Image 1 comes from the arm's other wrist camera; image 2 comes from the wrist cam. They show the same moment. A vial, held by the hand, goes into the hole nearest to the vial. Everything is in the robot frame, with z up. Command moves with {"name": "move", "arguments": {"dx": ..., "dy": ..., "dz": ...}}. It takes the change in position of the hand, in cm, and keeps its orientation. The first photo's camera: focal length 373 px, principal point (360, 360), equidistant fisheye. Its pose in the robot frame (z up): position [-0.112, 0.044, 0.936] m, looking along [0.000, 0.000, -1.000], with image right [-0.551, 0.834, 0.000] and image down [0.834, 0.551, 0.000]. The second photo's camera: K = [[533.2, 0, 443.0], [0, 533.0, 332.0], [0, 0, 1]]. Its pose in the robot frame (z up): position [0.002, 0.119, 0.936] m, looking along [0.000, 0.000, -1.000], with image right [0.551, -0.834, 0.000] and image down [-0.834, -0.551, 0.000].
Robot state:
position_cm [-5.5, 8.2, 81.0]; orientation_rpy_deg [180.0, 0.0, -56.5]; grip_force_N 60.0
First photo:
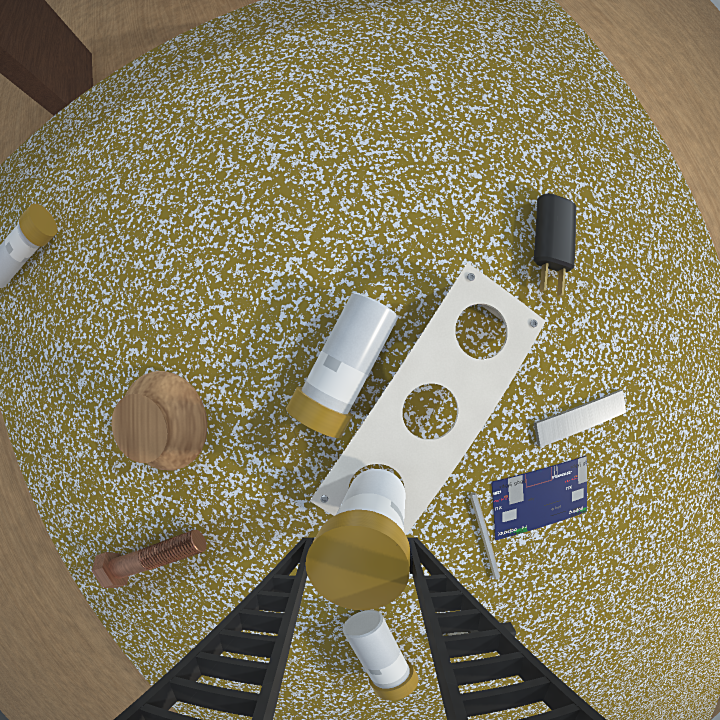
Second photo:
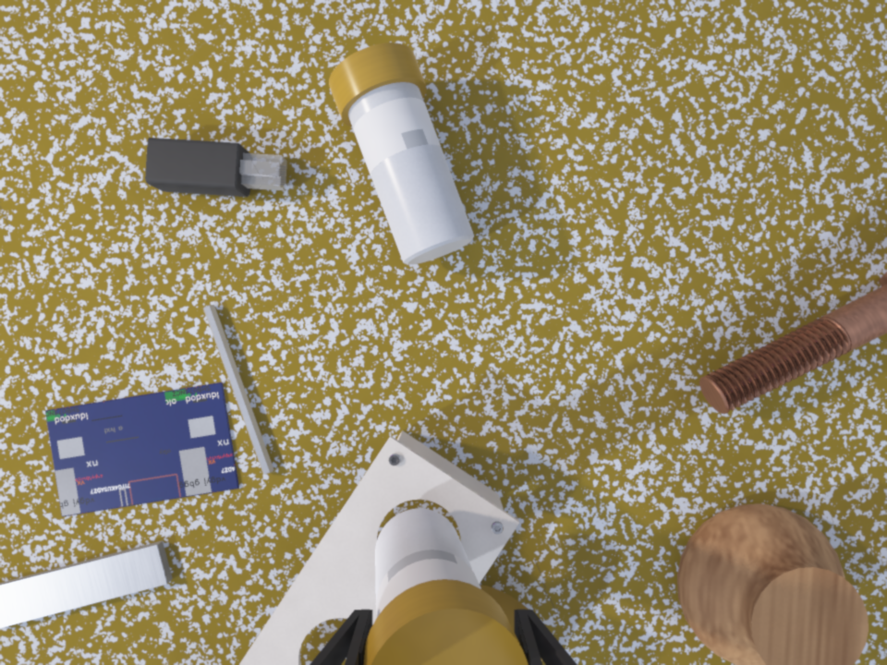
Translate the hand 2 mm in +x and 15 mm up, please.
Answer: {"name": "move", "arguments": {"dx": 0.2, "dy": 0.0, "dz": 1.5}}
